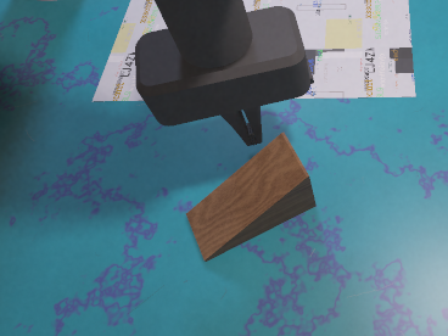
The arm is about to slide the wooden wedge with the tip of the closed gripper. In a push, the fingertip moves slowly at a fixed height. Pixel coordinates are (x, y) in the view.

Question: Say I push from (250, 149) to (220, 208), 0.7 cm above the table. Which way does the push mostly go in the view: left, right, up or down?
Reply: down

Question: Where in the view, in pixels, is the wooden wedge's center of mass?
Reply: (263, 193)

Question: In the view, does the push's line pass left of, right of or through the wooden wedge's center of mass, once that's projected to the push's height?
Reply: Left of it

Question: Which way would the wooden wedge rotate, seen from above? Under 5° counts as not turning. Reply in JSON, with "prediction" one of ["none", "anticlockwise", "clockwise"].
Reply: {"prediction": "anticlockwise"}
